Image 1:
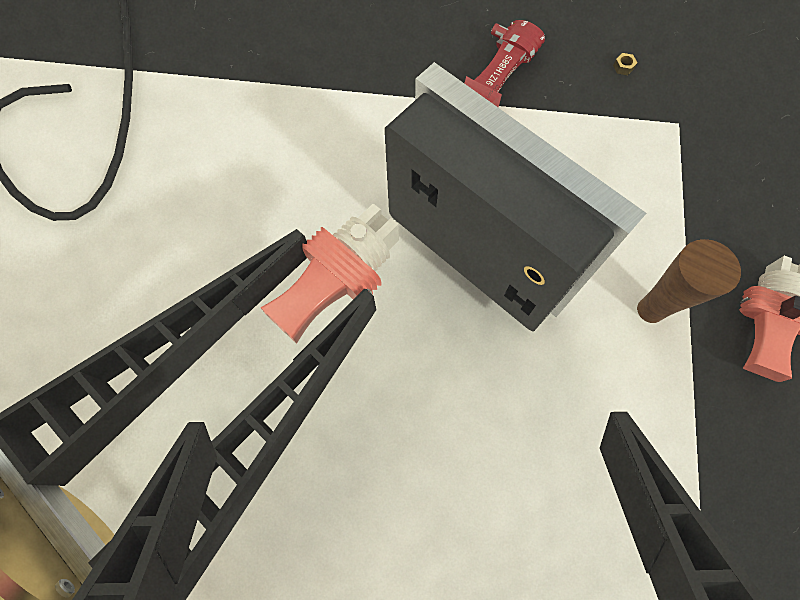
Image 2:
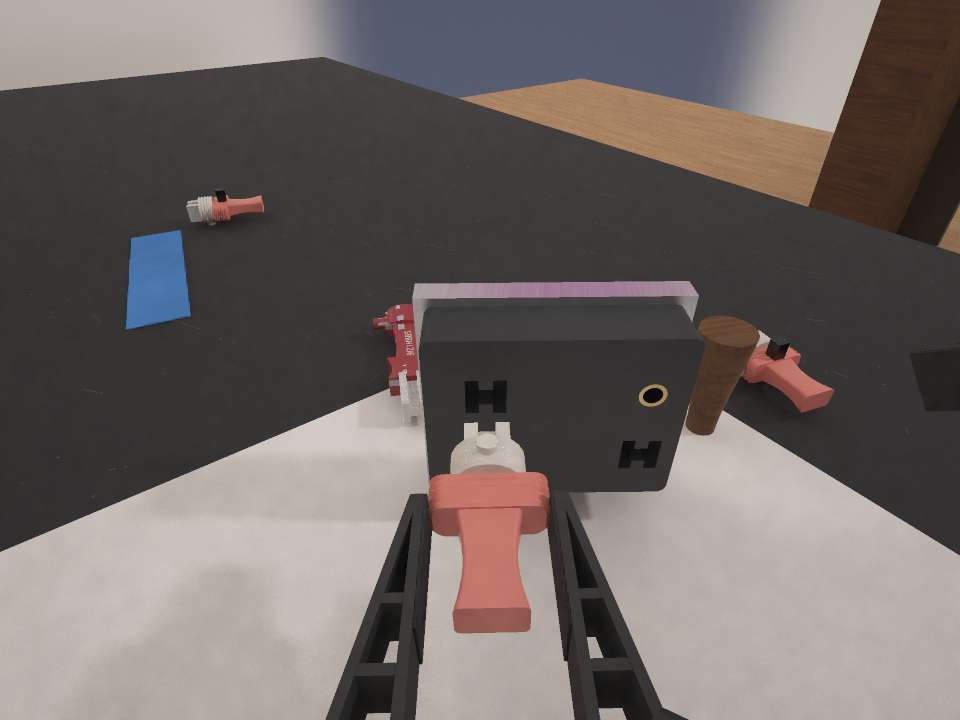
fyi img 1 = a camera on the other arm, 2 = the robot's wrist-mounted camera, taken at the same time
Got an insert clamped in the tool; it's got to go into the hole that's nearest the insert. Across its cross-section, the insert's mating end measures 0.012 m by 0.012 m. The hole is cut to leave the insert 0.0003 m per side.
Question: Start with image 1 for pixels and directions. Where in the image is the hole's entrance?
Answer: [424, 188]
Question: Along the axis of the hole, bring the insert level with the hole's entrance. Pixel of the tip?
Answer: [424, 185]
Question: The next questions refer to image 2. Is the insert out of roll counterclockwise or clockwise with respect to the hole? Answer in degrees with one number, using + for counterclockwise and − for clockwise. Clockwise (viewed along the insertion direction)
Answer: 1
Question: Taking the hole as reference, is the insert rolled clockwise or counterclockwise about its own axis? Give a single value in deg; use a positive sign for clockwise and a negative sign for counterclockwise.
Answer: -1
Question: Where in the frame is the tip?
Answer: [487, 437]
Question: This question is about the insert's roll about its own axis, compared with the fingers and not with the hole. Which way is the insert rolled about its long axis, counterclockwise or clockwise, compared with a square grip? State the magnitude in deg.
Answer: 0°
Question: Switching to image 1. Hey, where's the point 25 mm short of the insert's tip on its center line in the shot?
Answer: [336, 269]
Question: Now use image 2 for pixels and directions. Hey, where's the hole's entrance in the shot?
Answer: [485, 397]
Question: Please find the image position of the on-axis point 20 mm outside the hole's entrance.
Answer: [487, 443]
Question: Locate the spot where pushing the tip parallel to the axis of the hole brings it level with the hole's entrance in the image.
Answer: [485, 391]
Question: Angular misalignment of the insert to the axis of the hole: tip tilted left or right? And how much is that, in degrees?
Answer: 0°
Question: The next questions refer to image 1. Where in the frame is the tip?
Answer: [386, 221]
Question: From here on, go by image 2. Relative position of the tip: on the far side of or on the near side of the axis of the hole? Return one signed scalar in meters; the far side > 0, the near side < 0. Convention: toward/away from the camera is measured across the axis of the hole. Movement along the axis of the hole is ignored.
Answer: -0.0021
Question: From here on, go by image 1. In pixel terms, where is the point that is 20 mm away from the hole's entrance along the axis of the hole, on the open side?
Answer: [386, 224]
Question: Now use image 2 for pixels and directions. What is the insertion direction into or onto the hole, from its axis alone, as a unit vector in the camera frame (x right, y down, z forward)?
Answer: [-0.01, -0.60, 0.80]
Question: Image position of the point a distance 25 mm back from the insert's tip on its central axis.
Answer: [489, 511]
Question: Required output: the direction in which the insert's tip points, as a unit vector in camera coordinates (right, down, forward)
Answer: [-0.01, -0.60, 0.80]
